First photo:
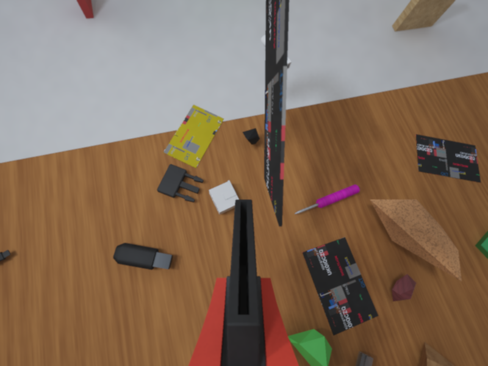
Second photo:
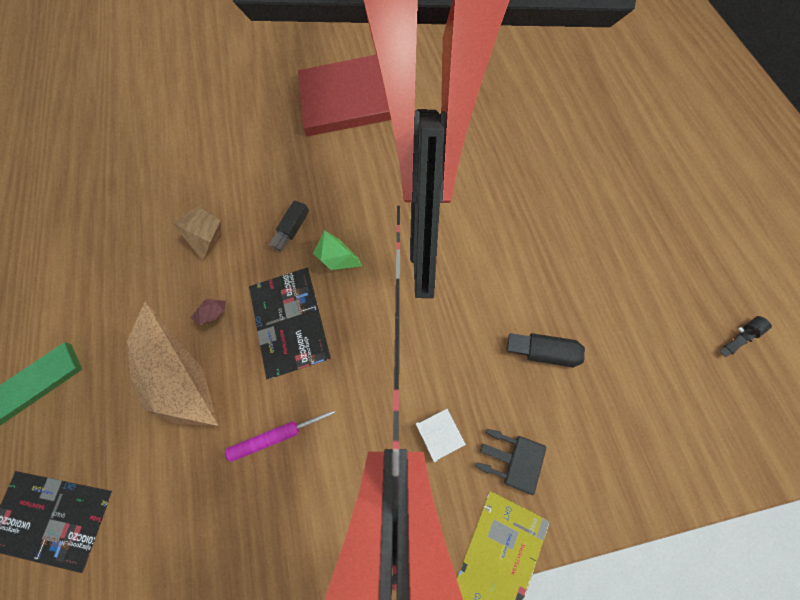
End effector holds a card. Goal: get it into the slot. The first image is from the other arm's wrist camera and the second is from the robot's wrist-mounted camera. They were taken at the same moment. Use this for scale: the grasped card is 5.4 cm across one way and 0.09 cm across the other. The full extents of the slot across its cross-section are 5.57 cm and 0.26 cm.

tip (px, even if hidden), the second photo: [397, 277]
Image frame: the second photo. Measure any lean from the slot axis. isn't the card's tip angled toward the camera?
yes
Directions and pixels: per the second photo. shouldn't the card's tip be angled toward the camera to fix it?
no
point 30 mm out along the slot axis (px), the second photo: [433, 257]
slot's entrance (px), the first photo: [243, 240]
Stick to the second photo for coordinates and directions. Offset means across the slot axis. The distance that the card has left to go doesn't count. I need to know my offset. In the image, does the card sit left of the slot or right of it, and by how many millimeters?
Left of it, 11.3 mm
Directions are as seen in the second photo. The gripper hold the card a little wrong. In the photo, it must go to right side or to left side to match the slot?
Right side
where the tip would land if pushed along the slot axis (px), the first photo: [269, 213]
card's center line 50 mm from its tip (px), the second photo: [396, 386]
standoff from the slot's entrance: 7.4 mm
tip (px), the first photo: [270, 196]
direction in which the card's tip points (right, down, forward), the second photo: [0.00, -0.60, 0.80]
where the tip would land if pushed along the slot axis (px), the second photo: [398, 268]
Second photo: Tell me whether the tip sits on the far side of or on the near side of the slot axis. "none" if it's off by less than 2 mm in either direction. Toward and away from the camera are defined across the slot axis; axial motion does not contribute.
far side
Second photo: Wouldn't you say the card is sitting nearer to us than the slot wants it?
No
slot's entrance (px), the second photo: [428, 222]
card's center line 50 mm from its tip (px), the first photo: [273, 50]
